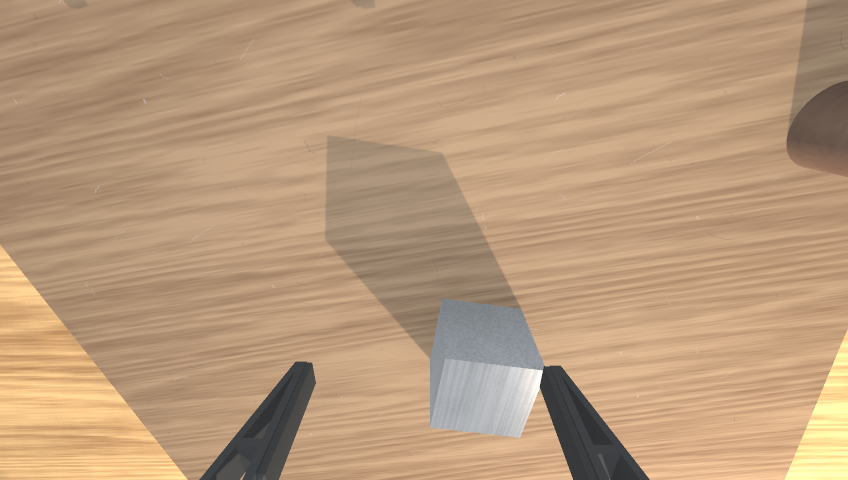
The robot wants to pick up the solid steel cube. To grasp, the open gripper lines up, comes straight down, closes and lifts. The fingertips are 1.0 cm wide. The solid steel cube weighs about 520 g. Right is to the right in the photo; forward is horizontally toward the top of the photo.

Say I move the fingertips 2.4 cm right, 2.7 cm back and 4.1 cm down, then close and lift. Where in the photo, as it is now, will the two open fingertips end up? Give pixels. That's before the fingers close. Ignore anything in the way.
(398, 348) and (557, 350)

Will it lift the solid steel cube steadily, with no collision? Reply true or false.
true

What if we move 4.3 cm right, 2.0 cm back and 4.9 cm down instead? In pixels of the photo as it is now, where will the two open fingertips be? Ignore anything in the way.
(437, 326) and (593, 328)

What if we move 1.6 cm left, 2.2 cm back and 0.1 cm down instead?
(280, 413) and (487, 417)
